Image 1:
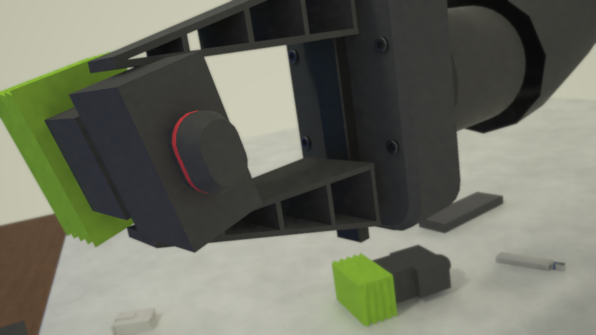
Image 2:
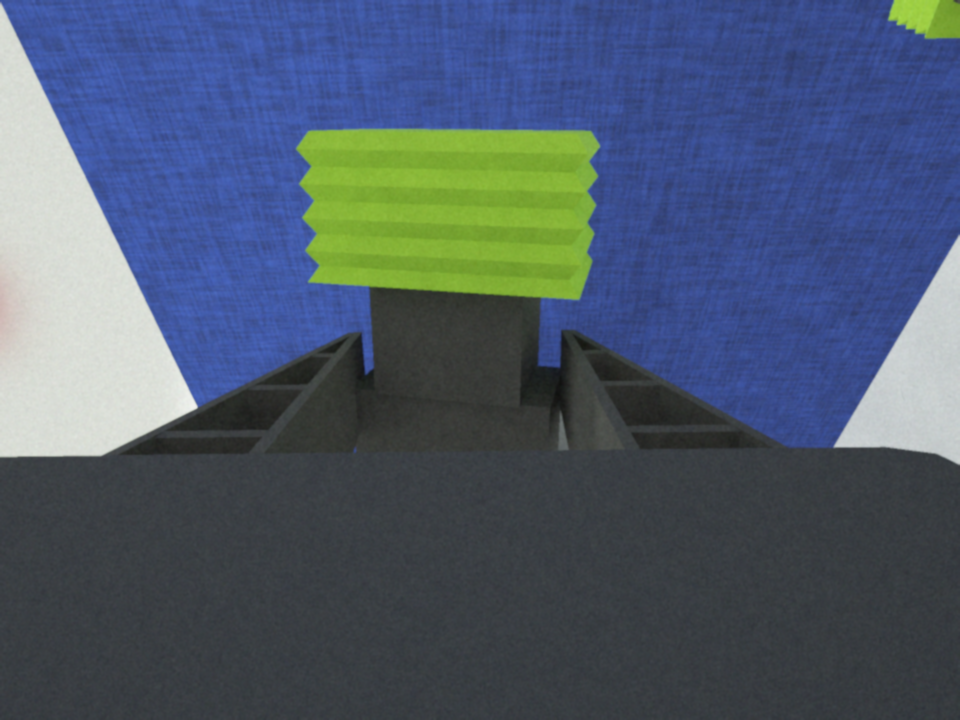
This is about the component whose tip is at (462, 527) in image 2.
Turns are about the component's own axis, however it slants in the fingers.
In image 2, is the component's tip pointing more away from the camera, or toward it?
away
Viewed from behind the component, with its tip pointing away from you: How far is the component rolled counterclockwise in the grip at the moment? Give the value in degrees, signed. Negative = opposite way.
-13
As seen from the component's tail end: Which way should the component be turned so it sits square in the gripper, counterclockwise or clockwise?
counterclockwise
